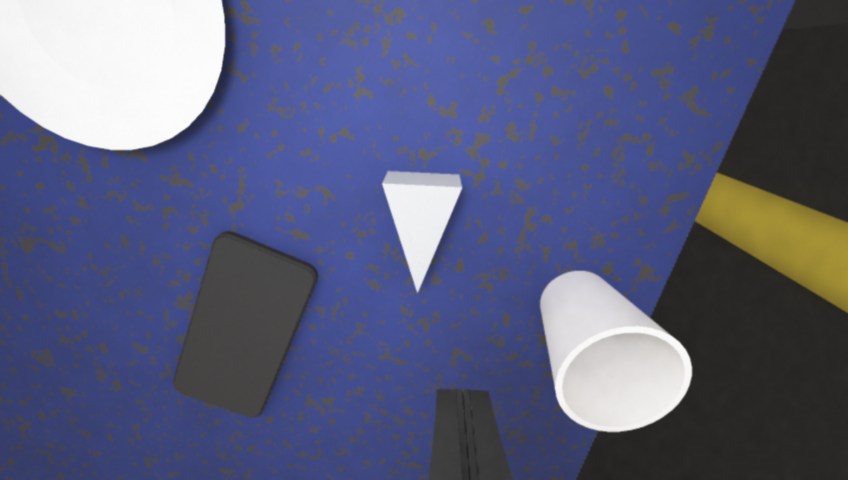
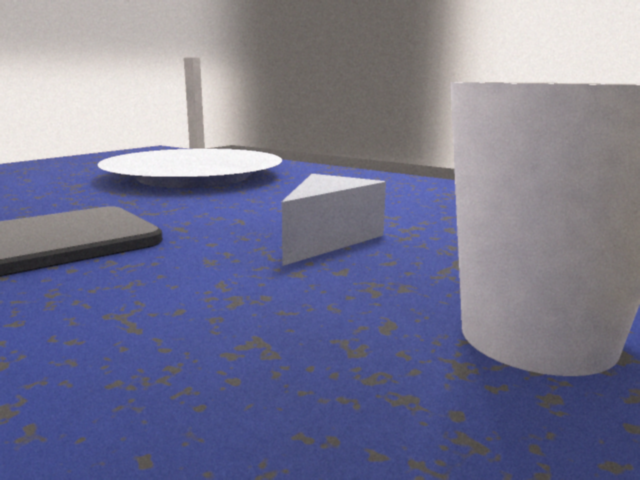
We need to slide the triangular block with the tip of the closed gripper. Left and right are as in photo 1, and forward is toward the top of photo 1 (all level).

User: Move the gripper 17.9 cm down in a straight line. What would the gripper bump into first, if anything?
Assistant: The triangular block
